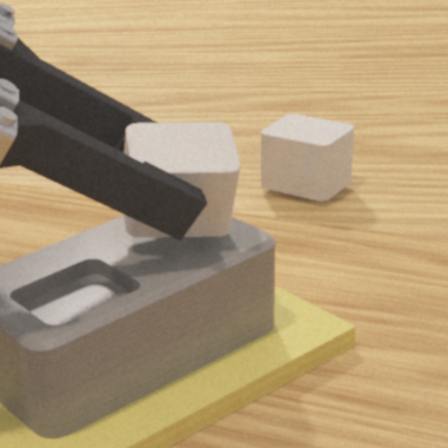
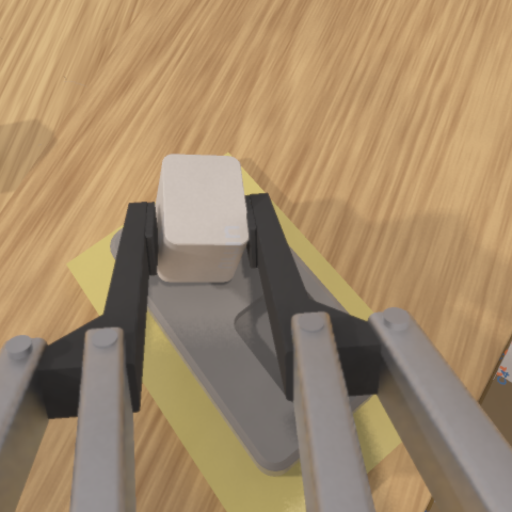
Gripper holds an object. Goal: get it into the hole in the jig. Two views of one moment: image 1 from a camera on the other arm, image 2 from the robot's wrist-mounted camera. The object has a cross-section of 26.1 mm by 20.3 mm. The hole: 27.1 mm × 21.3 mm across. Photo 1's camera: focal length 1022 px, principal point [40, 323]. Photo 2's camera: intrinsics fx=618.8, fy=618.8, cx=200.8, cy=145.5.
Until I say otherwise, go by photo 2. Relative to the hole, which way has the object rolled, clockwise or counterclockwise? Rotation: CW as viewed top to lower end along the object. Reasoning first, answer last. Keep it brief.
Across its lower end, its midline runs from [156, 237] to [230, 238]
Matched to the hole, that would run from [162, 255] to [222, 220]
So it's rolled about 33° clockwise
Answer: clockwise
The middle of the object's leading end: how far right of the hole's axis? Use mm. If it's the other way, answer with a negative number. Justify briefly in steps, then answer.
Lower end at [193, 237], hole at [293, 337]
Gap along the axis ≈ 6.3 mm
Pushed straight in, it lands at [195, 246]
Its miss has a component of 88.2 px left
Scale that way ≈ 3.75 px/mm
Offset = 88.2 / 3.75 = 23.5 mm
Answer: -23.5
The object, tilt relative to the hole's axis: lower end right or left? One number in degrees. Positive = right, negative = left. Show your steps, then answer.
Lower end at [193, 237]
20 mm back along its center line: [204, 197]
If it were straight, that would be at [185, 206]
The difference has a component of 19.6 px right
At about 4.09 px/mm, that's 19.6 / 4.09 = 4.8 mm
Its top leans asin(4.8 / 20) = 14° that way, so its lower end points left
Answer: -14
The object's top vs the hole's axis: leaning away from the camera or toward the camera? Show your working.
Lower end at [193, 237]
20 mm back along its center line: [204, 197]
If it were straight, that would be at [185, 206]
The difference has a component of 8.2 px away from the camera
At about 3.71 px/mm, that's 8.2 / 3.71 = 2.2 mm
Its top leans asin(2.2 / 20) = 6° that way, so its lower end points toward the camera
Answer: away
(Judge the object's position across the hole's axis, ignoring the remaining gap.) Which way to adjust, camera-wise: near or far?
Near.
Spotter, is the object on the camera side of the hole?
No
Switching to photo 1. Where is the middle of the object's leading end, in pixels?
[174, 211]
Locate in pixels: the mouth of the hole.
[74, 289]
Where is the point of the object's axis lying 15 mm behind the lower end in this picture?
[180, 164]
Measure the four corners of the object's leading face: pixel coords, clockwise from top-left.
[119, 187], [218, 186], [231, 236], [126, 238]
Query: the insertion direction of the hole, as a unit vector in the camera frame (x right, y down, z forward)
[0.11, 0.84, 0.52]
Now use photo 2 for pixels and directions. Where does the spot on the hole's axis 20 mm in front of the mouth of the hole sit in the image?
[297, 316]
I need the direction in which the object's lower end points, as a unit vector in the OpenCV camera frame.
[-0.15, 0.61, 0.78]
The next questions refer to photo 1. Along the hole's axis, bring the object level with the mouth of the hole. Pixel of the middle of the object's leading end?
[175, 233]
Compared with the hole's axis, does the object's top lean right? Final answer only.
yes
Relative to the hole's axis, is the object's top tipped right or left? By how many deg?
right, 7 degrees
